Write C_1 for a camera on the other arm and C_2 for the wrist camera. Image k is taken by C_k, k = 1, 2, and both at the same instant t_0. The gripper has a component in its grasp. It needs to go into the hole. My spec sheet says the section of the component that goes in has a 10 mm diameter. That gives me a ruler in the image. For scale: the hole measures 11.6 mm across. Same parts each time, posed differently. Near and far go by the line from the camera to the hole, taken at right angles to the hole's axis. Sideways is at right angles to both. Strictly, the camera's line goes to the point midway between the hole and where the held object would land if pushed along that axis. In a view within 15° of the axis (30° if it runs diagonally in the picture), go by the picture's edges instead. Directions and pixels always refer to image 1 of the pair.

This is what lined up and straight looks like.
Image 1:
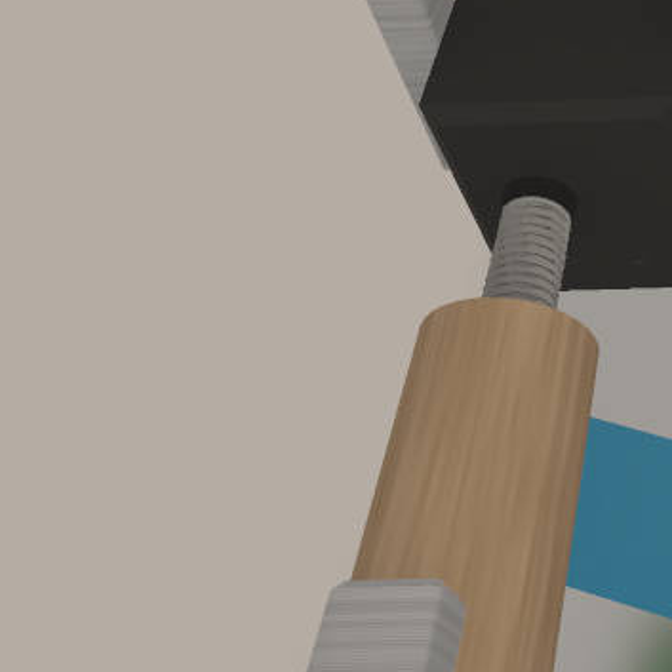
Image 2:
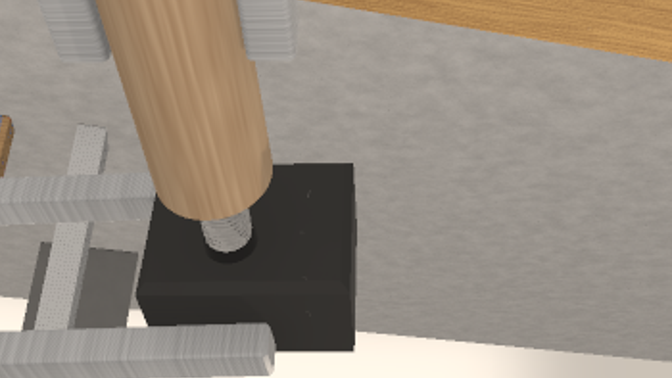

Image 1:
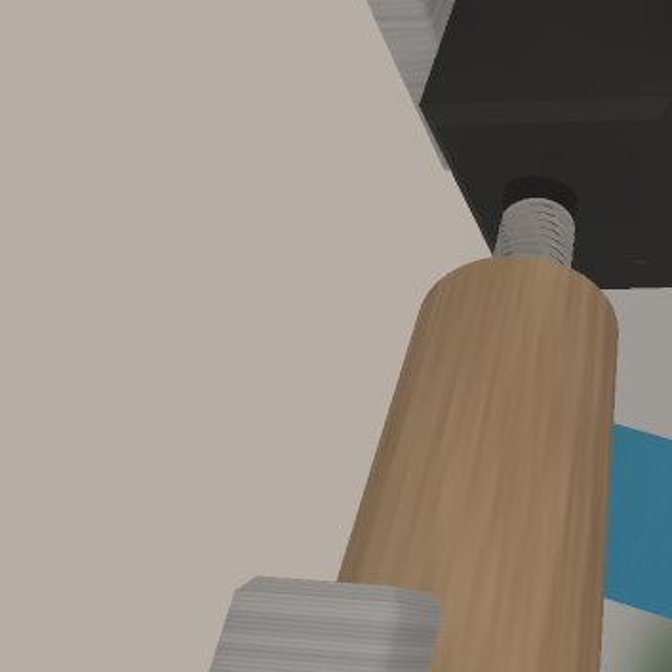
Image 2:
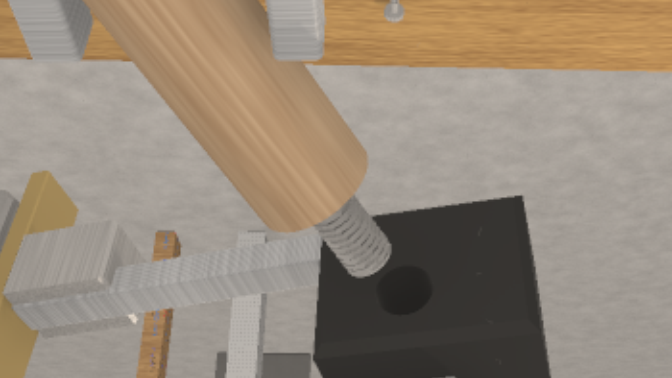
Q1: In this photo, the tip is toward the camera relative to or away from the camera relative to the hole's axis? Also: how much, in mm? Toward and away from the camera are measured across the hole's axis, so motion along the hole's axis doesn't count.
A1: Toward, 5.5 mm

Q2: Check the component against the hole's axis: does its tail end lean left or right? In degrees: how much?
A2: Right, 1°

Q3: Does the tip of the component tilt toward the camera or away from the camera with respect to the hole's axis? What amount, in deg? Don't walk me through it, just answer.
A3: Away, 18°

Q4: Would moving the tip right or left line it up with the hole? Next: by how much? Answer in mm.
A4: Left, 0.4 mm

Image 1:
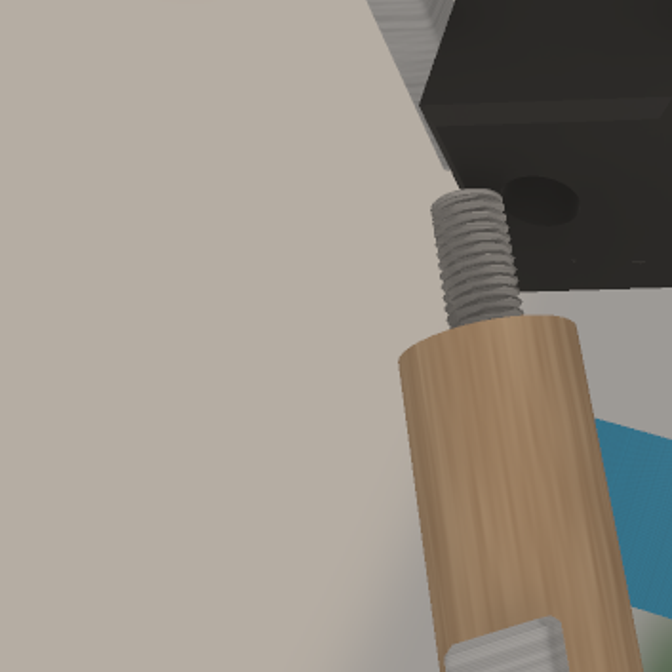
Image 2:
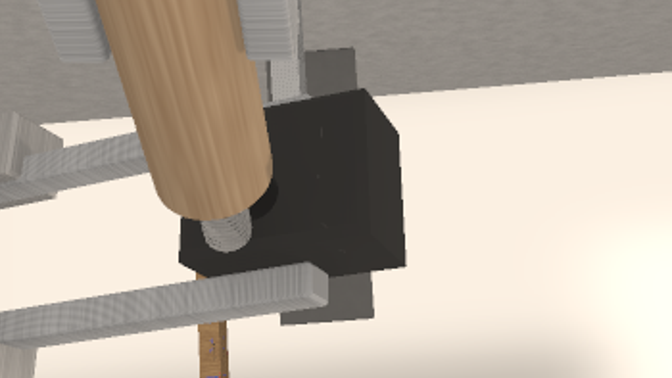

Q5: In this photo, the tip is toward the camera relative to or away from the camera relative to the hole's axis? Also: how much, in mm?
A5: Toward, 0.1 mm

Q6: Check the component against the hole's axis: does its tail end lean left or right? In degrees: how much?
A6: Right, 21°

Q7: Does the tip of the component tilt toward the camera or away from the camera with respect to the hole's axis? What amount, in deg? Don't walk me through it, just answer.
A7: Toward, 11°

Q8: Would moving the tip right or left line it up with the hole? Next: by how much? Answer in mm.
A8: Right, 9.8 mm

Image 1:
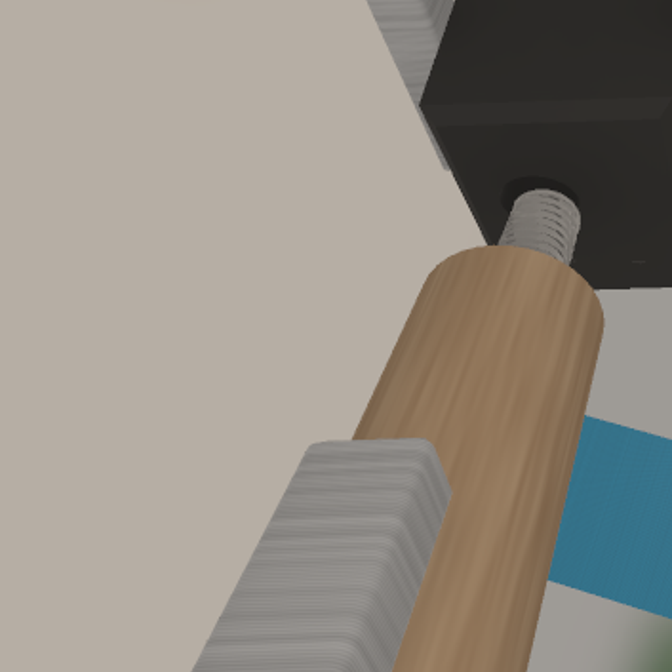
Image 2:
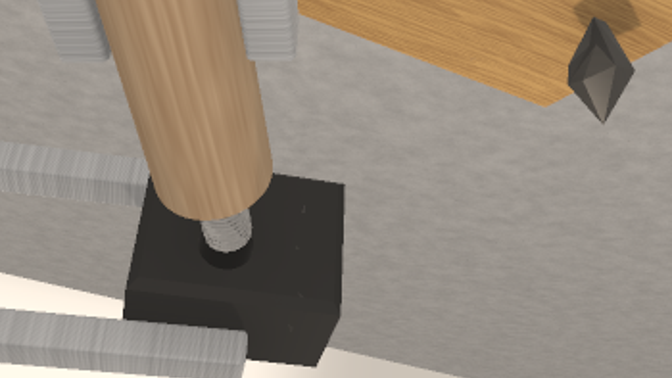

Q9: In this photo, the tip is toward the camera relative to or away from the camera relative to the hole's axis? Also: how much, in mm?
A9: Toward, 0.5 mm

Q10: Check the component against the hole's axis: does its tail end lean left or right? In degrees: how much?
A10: Left, 5°

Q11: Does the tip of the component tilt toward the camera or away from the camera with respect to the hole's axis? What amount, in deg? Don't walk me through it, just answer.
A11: Away, 15°

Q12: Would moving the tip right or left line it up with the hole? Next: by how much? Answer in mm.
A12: Left, 1.3 mm
